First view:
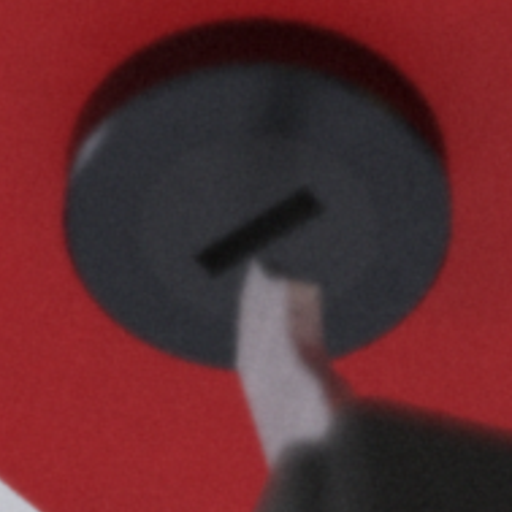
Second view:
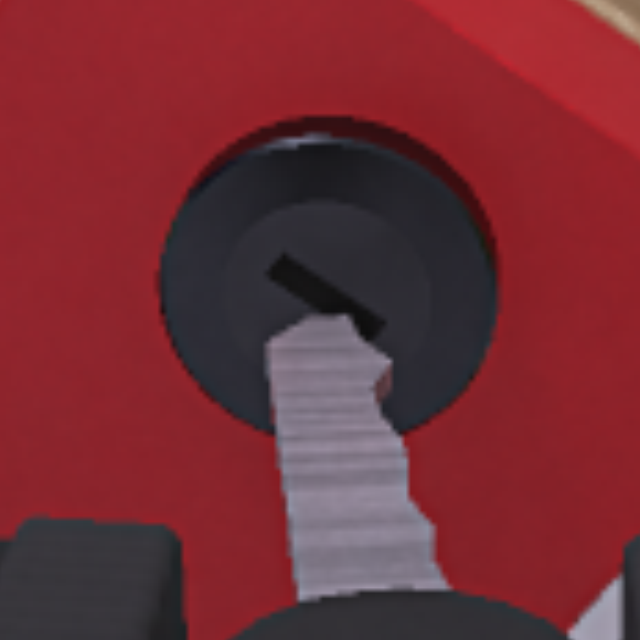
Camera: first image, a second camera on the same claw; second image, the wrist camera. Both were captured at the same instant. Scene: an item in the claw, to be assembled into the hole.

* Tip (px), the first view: (263, 279)
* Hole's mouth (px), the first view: (258, 232)
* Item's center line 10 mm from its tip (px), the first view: (297, 375)
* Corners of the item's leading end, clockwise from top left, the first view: (253, 258), (285, 263), (273, 300), (241, 295)
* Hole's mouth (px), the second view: (326, 298)
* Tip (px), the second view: (328, 328)
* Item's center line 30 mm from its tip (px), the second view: (378, 606)
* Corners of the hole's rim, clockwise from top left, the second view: (282, 251), (388, 322), (369, 345), (264, 275)
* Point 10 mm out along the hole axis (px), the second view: (311, 357)
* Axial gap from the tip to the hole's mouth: 5 mm
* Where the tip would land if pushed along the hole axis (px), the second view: (335, 300)
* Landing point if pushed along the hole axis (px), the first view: (262, 225)

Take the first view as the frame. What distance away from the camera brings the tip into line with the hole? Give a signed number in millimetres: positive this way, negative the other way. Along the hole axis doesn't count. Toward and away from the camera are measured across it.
1

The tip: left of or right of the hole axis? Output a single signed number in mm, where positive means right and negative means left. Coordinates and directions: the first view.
0

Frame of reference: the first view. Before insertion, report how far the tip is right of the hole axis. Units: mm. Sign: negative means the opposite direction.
0

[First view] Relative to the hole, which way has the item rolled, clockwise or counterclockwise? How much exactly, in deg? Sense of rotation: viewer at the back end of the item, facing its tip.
Counterclockwise, 35°

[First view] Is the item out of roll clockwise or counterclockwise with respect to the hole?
Counterclockwise

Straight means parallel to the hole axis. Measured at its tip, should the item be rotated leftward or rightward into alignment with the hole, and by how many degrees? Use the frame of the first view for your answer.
Rightward, 10°

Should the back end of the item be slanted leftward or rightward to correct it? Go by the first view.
It should be slanted leftward.

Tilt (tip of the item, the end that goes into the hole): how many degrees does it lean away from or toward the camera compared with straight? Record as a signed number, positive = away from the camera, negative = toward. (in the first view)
7°

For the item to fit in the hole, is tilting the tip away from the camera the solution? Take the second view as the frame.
Yes

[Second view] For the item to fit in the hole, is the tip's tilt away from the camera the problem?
No
